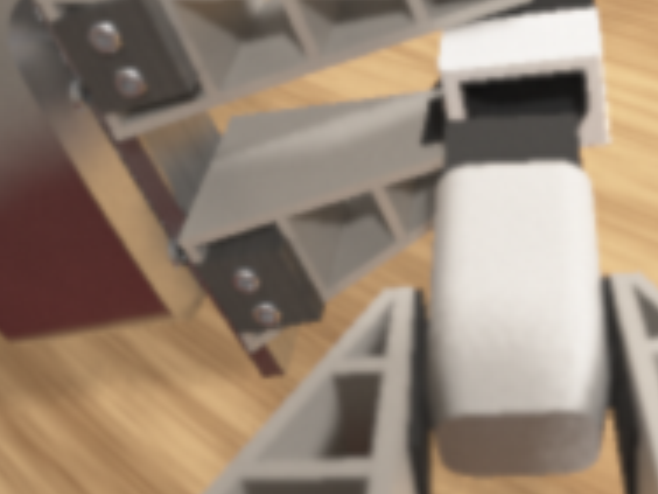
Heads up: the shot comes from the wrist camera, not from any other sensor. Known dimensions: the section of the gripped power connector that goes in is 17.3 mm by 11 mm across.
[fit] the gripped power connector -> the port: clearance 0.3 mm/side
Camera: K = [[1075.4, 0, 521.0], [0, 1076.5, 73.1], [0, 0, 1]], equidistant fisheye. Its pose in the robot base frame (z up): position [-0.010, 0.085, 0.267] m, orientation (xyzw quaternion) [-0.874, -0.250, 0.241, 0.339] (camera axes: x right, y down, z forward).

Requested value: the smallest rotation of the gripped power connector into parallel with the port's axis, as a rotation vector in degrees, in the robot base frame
[-3, -3, 0]
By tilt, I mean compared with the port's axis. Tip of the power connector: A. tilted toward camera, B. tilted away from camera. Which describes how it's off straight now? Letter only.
A
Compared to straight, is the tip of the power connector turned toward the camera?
Yes
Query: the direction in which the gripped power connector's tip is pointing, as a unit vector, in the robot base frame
[-0.65, 0.76, -0.09]
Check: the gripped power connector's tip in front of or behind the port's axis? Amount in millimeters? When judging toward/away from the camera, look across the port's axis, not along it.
0.0 mm
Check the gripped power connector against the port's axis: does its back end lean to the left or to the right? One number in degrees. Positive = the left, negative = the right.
-0.9
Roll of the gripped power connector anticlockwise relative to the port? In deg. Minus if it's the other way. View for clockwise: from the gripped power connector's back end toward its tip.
-4.7
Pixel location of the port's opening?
(526, 108)
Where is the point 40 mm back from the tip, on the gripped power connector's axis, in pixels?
(517, 390)
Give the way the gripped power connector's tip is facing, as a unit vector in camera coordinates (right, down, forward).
[-0.02, -0.60, 0.80]
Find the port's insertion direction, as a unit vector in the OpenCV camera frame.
[0.00, -0.54, 0.84]
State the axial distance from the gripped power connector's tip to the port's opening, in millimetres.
9.1 mm
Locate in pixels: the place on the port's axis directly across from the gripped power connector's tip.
(527, 147)
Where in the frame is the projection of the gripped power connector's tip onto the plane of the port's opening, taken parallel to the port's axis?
(514, 108)
